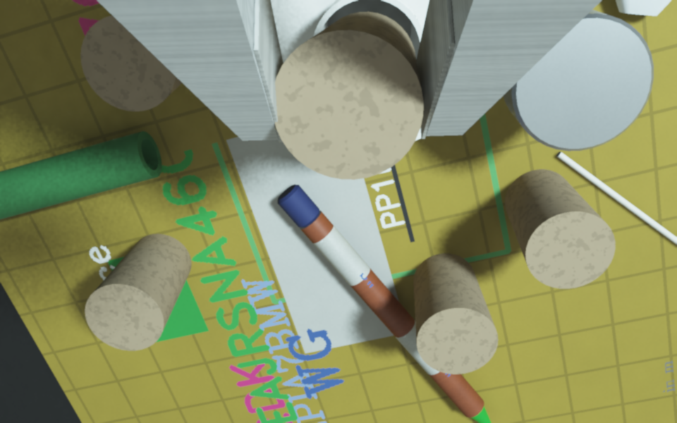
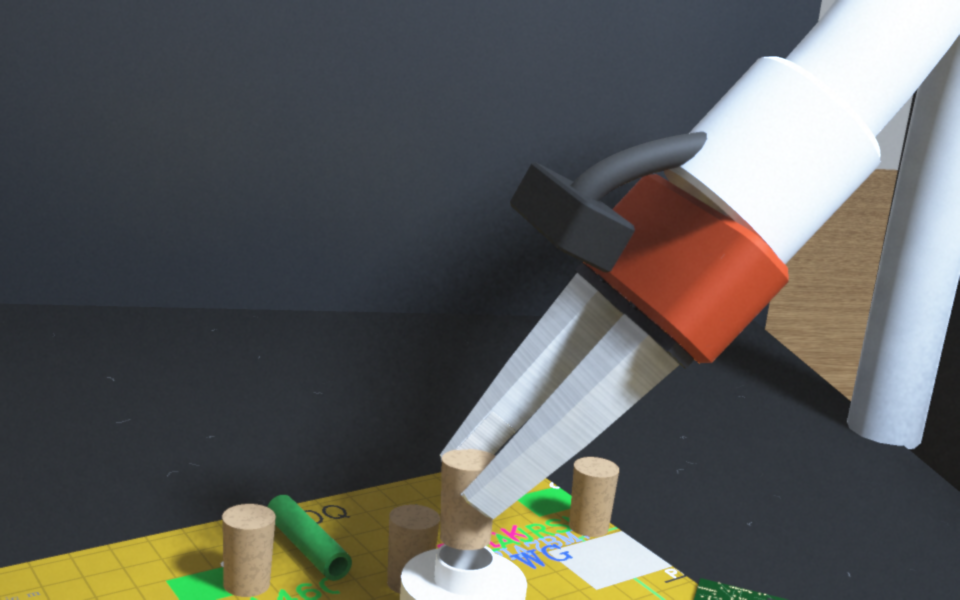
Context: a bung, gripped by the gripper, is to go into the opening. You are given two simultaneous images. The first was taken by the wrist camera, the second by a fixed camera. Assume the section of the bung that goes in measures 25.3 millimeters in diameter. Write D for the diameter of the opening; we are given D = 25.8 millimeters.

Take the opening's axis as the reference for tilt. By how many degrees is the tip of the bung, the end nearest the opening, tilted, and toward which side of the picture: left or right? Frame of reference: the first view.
4° to the right
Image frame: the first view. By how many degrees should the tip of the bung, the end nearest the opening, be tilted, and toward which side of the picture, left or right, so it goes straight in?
4° to the left
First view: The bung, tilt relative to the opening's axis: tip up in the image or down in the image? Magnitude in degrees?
0°
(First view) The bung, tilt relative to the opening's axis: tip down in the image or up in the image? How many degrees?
0°
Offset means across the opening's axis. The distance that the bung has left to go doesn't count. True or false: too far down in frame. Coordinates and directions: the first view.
True
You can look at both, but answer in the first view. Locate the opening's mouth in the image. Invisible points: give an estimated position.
(368, 53)
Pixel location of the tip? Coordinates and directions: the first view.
(365, 64)
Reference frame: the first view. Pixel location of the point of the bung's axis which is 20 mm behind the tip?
(357, 83)
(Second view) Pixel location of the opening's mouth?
(466, 556)
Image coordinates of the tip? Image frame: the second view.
(465, 538)
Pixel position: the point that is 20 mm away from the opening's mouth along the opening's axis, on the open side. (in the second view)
(469, 518)
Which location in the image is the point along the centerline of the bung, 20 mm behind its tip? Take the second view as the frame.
(467, 499)
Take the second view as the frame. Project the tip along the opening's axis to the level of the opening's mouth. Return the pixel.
(463, 555)
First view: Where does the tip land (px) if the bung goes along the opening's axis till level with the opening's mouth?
(365, 57)
